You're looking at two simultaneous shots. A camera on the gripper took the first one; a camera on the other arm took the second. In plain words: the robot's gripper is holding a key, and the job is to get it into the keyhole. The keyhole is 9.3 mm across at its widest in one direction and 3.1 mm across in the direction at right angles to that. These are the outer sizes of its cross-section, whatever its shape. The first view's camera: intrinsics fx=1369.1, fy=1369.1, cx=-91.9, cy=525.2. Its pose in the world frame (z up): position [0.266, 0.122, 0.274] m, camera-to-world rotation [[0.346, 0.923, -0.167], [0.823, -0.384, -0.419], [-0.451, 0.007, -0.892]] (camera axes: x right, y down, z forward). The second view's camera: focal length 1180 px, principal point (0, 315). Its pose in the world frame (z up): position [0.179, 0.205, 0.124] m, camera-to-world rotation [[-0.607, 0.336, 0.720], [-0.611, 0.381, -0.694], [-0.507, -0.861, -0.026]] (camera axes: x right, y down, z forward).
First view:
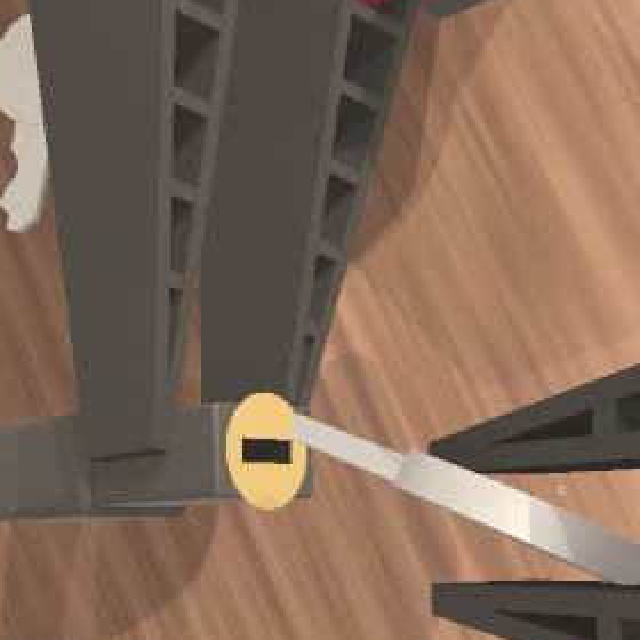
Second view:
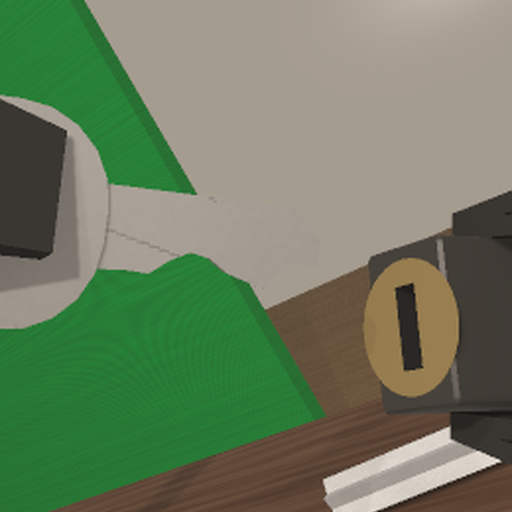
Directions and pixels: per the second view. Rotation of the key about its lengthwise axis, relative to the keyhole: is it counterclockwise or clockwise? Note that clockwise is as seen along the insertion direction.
Clockwise
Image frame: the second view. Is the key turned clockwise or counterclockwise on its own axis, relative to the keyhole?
Clockwise
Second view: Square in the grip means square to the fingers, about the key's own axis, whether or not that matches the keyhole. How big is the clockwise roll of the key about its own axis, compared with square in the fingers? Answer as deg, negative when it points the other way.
19
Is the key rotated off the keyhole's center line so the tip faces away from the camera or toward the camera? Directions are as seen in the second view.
Toward
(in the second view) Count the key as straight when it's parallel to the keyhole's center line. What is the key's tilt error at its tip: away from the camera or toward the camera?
The tip is off by 22° toward the camera.
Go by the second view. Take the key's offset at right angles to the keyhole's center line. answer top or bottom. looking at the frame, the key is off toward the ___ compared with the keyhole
top
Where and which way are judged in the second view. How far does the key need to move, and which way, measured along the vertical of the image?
8 mm toward the bottom
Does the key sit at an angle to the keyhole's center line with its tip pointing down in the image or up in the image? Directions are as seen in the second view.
Down
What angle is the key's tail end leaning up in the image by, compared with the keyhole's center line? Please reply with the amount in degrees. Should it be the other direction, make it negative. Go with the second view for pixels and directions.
6
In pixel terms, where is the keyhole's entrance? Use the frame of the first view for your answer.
(267, 451)
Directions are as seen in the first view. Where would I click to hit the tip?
(303, 430)
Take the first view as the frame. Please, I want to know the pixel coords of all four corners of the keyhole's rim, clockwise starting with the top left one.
(241, 437), (291, 440), (291, 463), (242, 462)
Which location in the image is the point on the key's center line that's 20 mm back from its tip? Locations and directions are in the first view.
(423, 480)
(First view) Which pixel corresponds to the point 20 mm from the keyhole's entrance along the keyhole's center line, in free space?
(401, 437)
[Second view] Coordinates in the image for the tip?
(315, 254)
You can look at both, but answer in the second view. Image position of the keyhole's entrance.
(409, 327)
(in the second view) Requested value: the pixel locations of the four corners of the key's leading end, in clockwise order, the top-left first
(314, 241), (320, 242), (316, 267), (310, 266)
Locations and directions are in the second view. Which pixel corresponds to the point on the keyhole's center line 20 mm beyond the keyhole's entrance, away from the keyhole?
(250, 326)
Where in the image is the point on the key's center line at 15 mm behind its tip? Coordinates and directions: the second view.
(172, 235)
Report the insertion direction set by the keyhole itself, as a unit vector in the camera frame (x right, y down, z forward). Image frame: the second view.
[0.93, 0.01, 0.36]
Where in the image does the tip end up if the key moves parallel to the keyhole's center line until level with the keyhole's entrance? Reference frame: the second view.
(409, 257)
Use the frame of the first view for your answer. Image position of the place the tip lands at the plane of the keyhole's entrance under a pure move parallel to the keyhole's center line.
(225, 439)
